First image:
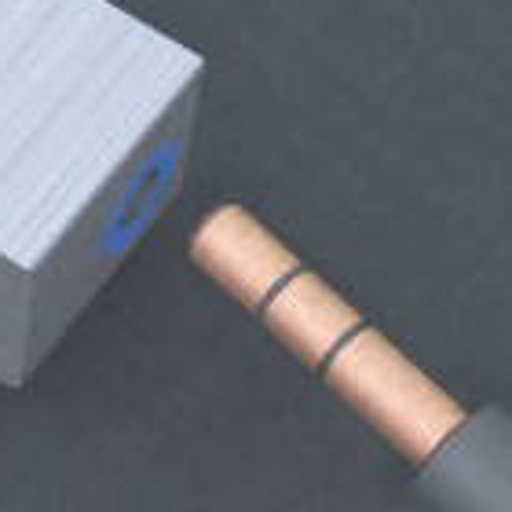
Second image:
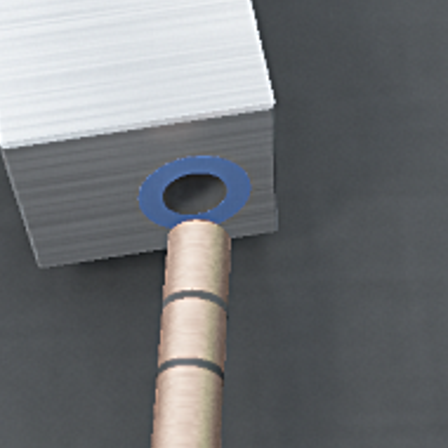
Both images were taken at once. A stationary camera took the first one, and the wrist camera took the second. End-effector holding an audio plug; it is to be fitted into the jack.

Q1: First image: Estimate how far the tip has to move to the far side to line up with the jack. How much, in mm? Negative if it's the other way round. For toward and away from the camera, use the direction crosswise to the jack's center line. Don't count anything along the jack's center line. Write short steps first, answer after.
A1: The first image: tip at [207, 225], jack at [139, 199]
The second image: tip at [200, 232], jack at [194, 194]
Let g be the gap along the axis, d the offset away from the first image's camera, and s the offset downward in the first image
s ≈ -1.2 mm
In the first image it looks 6.4 mm out along the axis: 0.97 g + 0.24 d = 6.4
In the second image it looks -0.2 mm across the axis (right is positive): 0.46 d - 0.89 s = -0.2
Solving: g = 7.3 mm, d = -2.8 mm
Answer: +2.8
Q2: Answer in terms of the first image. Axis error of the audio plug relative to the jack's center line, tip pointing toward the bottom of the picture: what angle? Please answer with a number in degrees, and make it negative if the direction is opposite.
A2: -11
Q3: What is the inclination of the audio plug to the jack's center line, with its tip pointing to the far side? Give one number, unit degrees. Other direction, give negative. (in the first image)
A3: +6
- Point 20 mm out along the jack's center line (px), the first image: [327, 314]
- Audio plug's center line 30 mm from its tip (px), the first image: [455, 452]
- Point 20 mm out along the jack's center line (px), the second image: [225, 352]
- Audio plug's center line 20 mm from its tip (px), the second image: [188, 405]
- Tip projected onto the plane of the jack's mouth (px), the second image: [189, 176]
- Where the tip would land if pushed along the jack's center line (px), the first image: [140, 183]
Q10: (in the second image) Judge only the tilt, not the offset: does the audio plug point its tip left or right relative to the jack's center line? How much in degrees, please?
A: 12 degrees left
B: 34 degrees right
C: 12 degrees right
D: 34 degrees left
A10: C
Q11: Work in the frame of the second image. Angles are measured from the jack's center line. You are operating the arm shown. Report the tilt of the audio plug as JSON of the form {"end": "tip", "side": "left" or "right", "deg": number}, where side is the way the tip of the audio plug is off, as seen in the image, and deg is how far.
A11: {"end": "tip", "side": "right", "deg": 12}
